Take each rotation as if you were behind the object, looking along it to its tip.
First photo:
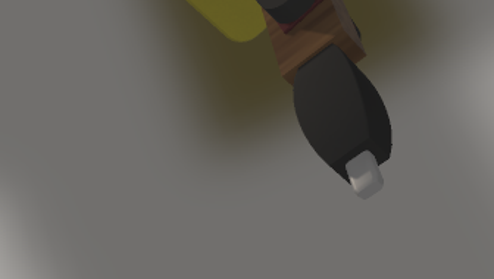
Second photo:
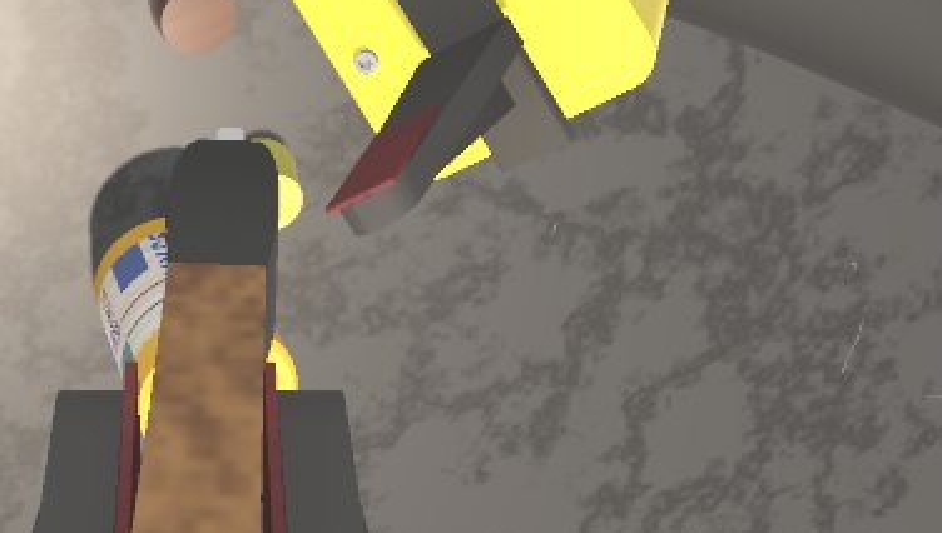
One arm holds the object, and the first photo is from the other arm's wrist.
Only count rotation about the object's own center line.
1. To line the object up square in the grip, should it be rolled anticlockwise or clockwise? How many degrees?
0°
